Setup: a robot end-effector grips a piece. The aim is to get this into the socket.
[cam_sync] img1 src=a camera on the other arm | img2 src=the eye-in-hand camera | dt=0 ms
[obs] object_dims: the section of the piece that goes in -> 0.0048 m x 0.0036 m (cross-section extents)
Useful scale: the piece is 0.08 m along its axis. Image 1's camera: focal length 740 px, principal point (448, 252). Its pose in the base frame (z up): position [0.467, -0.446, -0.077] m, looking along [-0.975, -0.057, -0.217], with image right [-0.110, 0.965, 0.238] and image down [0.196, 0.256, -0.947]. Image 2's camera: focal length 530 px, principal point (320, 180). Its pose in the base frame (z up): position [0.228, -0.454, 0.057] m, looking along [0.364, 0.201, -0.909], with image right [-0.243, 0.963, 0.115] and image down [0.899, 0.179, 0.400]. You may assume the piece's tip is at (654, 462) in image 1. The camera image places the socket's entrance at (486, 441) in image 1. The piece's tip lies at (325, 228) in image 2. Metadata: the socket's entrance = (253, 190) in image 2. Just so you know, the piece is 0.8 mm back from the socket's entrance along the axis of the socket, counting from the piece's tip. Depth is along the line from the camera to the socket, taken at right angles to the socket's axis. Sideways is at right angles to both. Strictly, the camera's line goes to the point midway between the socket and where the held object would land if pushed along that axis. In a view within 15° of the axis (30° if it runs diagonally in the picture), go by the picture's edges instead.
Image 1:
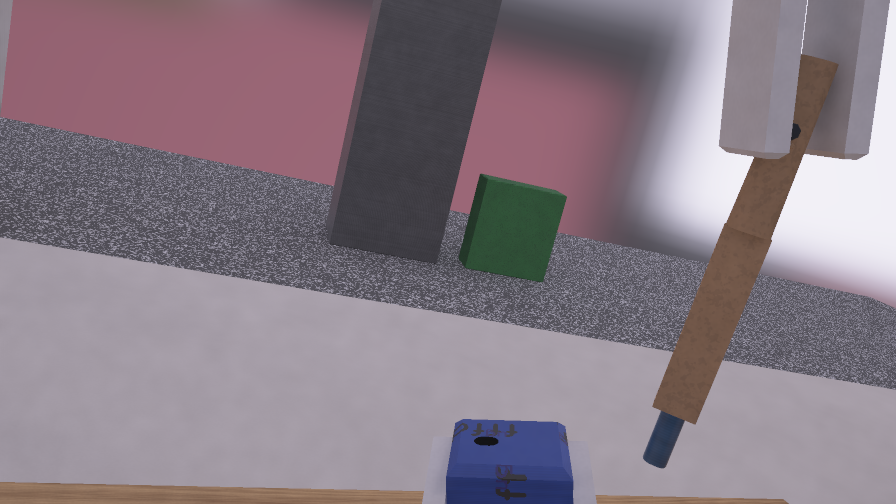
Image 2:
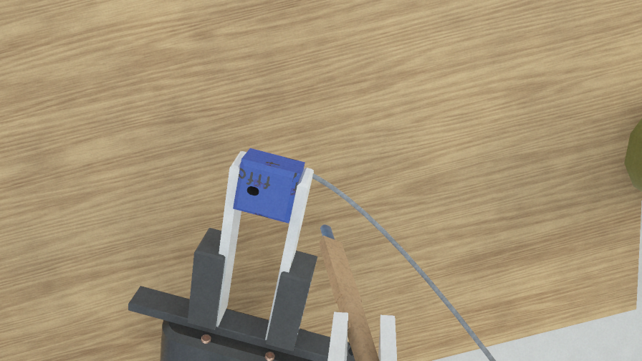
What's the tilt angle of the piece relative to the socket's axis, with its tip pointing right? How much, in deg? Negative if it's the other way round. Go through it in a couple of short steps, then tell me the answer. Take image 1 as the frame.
Tip at (654, 462)
50 mm back along its center line: (750, 225)
If it were straight, that would be at (668, 213)
The difference has a component of 83.2 px right
At about 5.74 px/mm, that's 83.2 / 5.74 = 14.5 mm
Its rear end leans asin(14.5 / 50) = 17° that way, so its tip points left
Answer: -17
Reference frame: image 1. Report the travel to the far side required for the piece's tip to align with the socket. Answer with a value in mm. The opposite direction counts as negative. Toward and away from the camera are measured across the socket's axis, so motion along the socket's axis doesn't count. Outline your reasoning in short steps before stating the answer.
Image 1: tip at (654, 462), socket at (486, 441)
Image 2: tip at (325, 228), socket at (253, 190)
Let g be the gap along the axis, d the offset away from image 1's camera, and s the offset to the right in image 1
s ≈ 34.0 mm
In image 1 it looks -3.5 mm out along the axis: 0.89 g + 0.46 d - 0.05 s = -3.5
In image 2 it looks -2.9 mm out along the axis: 0.46 g - 0.86 d - 0.23 s = -2.9
Solving: g = 0.7 mm, d = -5.3 mm
Answer: 5.3
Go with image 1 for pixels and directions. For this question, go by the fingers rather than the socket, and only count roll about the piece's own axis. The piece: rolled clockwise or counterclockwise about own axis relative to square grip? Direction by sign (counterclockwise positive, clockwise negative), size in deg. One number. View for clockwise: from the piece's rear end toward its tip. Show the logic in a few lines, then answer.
Across its tip, its midline runs from (642, 457) to (665, 467)
Square in the fingers, that would run from (643, 459) to (664, 464)
So it's rolled about 29° clockwise
Answer: -29
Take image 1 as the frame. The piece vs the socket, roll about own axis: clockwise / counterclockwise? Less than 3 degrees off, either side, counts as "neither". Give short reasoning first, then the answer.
Across its tip, its midline runs from (642, 457) to (665, 467)
Matched to the socket, that would run from (642, 458) to (665, 465)
So it's rolled about 16° clockwise
Answer: clockwise
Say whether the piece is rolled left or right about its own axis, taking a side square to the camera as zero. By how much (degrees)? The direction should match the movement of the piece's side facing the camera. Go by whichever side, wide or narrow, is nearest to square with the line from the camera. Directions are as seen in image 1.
right, 4 degrees
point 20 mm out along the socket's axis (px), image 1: (486, 352)
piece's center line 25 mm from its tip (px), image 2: (336, 262)
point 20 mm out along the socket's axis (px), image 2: (240, 211)
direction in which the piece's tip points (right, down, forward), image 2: [-0.15, -0.43, 0.89]
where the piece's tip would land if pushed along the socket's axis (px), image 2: (325, 227)
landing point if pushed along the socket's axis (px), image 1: (653, 465)
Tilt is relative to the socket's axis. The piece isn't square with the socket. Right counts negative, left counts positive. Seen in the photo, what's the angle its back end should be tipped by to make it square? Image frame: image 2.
17°
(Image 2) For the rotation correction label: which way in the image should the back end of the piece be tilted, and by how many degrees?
Left, 17°
